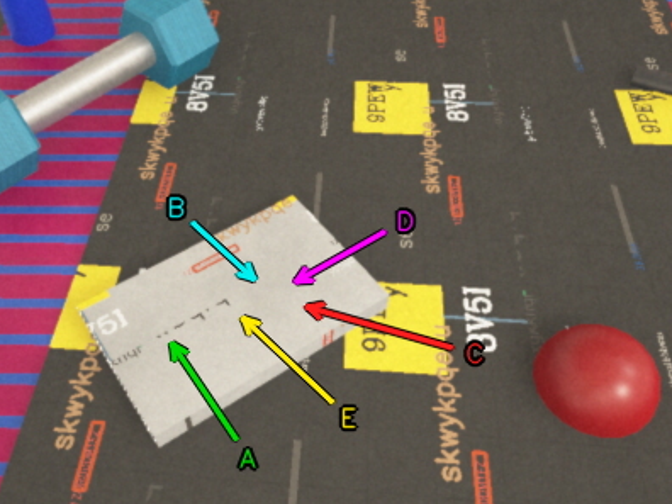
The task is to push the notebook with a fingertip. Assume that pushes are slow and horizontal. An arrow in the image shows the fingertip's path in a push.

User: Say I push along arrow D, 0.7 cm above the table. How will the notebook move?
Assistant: It slides along with almost no turn.
